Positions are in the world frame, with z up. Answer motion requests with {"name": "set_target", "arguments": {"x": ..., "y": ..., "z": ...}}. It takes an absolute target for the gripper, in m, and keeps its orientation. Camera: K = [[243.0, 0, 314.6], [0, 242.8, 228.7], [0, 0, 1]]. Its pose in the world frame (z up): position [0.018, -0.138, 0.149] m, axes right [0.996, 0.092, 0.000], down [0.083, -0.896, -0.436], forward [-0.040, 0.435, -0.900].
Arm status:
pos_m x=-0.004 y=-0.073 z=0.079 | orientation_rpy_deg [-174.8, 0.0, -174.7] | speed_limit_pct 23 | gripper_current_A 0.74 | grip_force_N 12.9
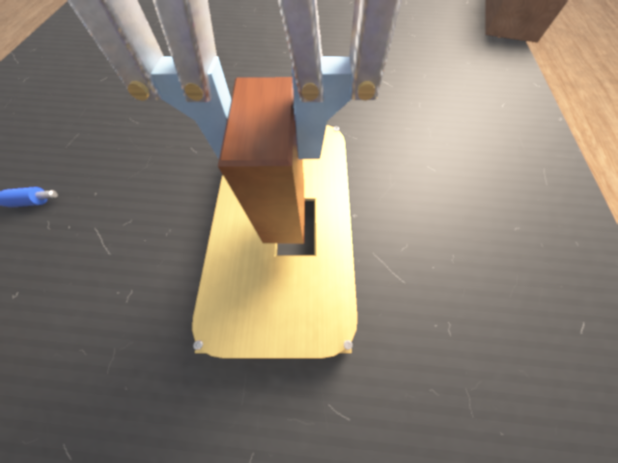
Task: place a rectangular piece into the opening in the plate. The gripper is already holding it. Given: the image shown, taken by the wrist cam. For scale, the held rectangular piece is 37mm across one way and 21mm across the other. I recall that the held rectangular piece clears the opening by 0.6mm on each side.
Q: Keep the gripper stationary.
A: {"name": "set_target", "arguments": {"x": -0.004, "y": -0.073, "z": 0.079}}
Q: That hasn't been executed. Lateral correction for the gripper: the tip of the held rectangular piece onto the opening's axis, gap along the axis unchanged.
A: {"name": "set_target", "arguments": {"x": 0.001, "y": -0.072, "z": 0.079}}
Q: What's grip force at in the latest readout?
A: 12.9 N
